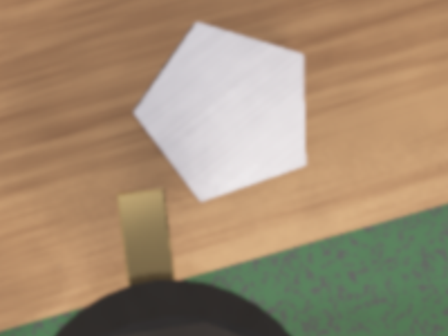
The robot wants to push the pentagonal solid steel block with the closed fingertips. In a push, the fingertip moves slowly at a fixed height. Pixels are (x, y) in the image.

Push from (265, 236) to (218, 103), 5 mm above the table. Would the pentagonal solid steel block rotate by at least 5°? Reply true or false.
false
